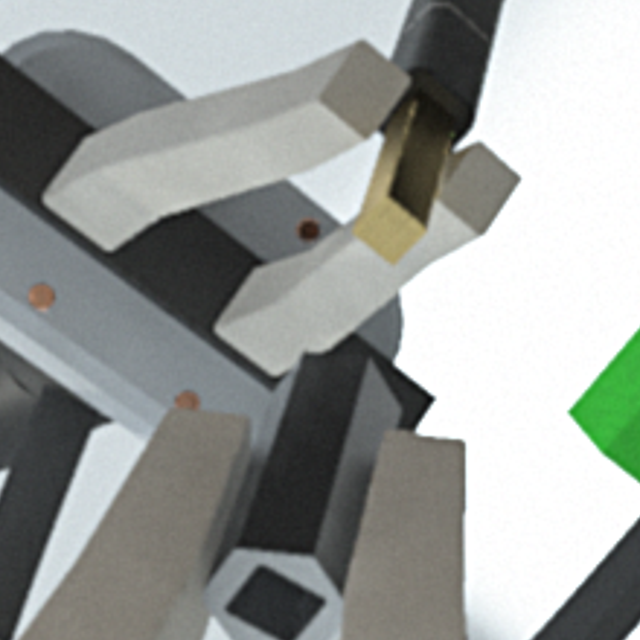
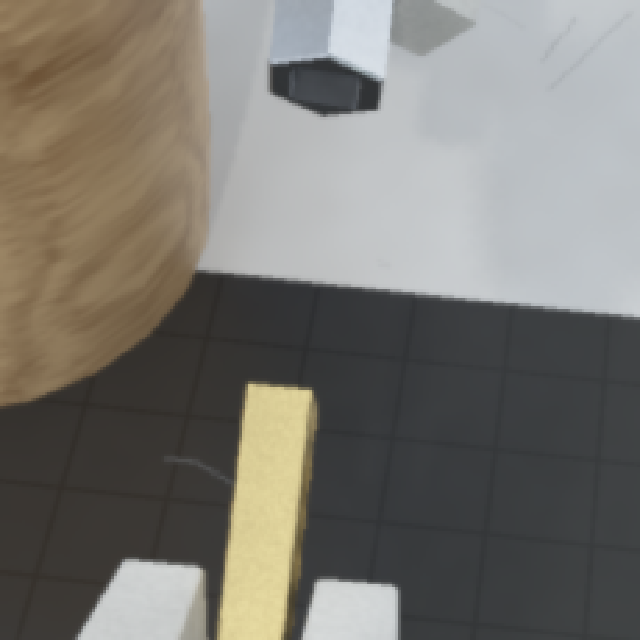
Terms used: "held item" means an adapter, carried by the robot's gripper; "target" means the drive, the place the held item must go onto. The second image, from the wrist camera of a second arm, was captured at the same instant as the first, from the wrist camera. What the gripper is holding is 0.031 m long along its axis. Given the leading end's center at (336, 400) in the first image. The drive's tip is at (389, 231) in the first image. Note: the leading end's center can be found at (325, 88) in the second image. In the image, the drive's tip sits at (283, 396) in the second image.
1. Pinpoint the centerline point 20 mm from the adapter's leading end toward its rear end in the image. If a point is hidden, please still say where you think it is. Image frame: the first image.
(299, 523)
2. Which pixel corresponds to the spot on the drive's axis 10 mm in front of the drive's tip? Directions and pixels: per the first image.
(376, 274)
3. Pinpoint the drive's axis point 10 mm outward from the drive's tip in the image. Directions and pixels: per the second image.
(294, 299)
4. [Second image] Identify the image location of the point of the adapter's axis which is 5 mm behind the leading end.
(330, 40)
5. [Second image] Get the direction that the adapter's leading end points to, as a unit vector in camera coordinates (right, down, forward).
[-0.10, 0.99, -0.13]
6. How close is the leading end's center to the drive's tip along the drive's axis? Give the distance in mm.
30.9 mm
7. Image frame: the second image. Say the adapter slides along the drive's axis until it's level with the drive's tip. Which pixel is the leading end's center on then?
(290, 389)
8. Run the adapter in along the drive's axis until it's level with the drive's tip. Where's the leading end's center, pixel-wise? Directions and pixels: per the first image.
(381, 252)
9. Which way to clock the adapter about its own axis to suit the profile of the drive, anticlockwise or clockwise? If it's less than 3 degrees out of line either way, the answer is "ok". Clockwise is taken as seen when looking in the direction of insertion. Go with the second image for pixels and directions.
clockwise
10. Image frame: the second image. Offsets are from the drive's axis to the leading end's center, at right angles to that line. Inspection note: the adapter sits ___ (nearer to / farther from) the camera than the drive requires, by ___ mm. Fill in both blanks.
Nearer to, 2.8 mm
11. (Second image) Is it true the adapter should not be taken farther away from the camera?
No
